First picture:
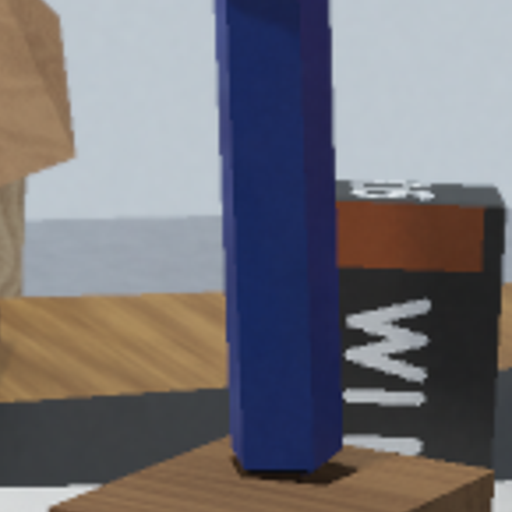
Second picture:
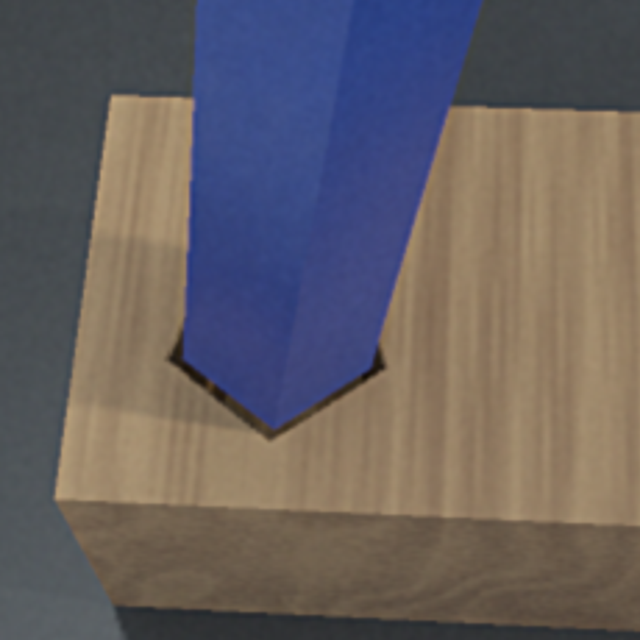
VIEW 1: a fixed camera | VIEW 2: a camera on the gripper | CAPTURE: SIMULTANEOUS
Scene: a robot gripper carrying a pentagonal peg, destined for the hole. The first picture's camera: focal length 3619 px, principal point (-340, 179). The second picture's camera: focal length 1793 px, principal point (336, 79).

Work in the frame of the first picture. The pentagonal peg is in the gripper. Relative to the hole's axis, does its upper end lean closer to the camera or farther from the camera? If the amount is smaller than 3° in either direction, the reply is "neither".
Closer
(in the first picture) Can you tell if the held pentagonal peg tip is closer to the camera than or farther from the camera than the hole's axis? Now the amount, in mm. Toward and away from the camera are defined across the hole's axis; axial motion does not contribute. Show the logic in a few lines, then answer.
The first picture: leading end at (284, 459), hole at (292, 467)
The second picture: leading end at (277, 338), hole at (278, 330)
Let g be the gap along the axis, d the offset away from the first picture's camera, and s the offset to the right in the first picture
s ≈ -1.0 mm
In the first picture it looks 1.1 mm out along the axis: 0.97 g + 0.25 d = 1.1
In the second picture it looks -0.2 mm across the axis (right is positive): -0.97 d - 0.23 s = -0.2
Solving: g = 1.0 mm, d = 0.4 mm
Answer: Farther, 0.4 mm
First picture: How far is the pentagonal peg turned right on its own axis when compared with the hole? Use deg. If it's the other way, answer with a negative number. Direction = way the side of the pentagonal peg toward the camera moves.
2
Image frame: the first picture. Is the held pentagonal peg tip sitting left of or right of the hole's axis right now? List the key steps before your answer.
Leading end at (284, 459), hole at (292, 467)
Gap along the axis ≈ 1.0 mm
Pushed straight in, it lands at (284, 466)
Its miss has a component of 8.1 px left
Scale that way ≈ 7.69 px/mm
Offset = 8.1 / 7.69 = 1.1 mm
Answer: Left
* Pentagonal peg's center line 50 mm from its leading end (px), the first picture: (272, 92)
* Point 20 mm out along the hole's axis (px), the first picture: (299, 319)
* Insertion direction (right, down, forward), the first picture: [-0.02, 0.98, 0.18]
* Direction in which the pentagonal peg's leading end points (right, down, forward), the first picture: [0.08, 0.96, 0.26]
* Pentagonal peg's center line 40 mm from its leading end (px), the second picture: (316, 101)
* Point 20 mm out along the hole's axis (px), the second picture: (260, 220)
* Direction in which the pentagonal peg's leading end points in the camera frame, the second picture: [-0.09, 0.49, 0.87]
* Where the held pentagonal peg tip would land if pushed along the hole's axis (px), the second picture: (278, 343)
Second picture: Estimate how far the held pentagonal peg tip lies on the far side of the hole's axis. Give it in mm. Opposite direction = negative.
-1.1
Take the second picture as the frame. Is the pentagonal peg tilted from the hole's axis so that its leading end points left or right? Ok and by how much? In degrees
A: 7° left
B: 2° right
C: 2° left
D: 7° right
A
